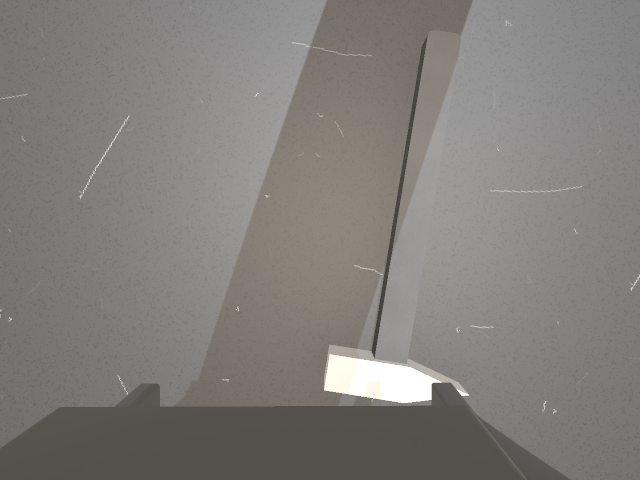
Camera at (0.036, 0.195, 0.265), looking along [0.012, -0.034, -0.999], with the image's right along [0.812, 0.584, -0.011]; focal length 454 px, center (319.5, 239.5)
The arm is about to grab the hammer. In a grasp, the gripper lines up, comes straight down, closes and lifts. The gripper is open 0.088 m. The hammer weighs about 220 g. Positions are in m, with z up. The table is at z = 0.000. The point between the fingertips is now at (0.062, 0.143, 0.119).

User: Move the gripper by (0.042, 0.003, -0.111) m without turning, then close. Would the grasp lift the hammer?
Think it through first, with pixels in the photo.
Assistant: Open fingertips: (292, 363) and (447, 363)
Their height above the table: 0.008 m
Way in: clear.
The fingers overlap it by 0.012 m from their tips.
Width at the pads: 0.054 m
Once gripped, the pads press on it about 15° from head-on.
Weight: about 220 g
Center of mass: (386, 352), 0.007 m horizontally from the middle of where it's gripped
The pads can hold that.
Answer: Yes.

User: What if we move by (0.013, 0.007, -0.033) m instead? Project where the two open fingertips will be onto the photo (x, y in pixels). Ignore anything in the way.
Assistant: (227, 372) and (448, 371)

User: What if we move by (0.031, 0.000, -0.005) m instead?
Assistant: (240, 447) and (502, 447)
